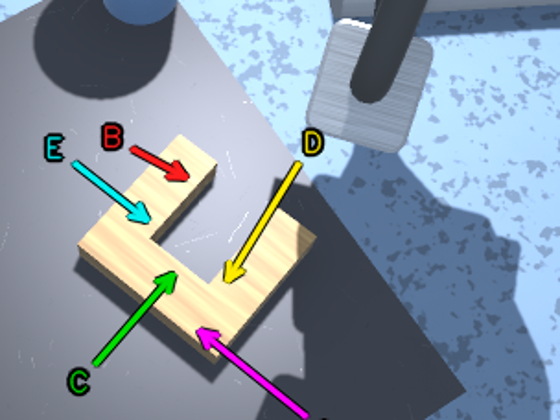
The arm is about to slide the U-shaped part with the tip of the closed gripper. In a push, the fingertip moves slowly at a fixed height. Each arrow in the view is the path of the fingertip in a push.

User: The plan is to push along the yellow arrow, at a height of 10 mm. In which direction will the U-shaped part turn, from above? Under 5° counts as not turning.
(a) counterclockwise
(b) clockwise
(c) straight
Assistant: b
